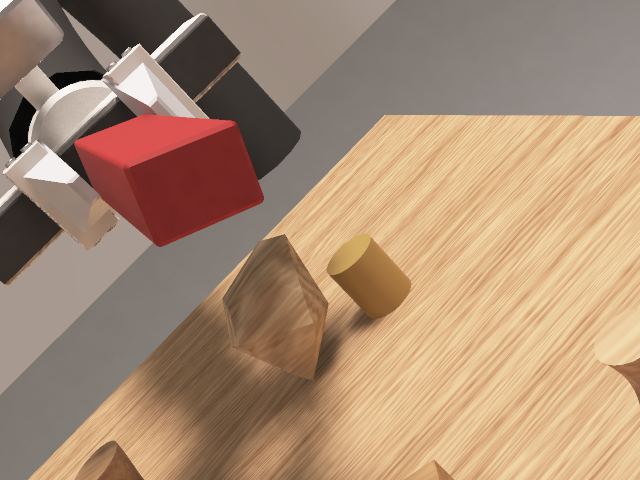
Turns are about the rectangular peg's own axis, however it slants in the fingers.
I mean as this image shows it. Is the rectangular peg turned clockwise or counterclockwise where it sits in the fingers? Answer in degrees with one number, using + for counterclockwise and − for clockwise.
-23
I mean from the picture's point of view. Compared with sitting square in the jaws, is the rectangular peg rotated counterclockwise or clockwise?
clockwise
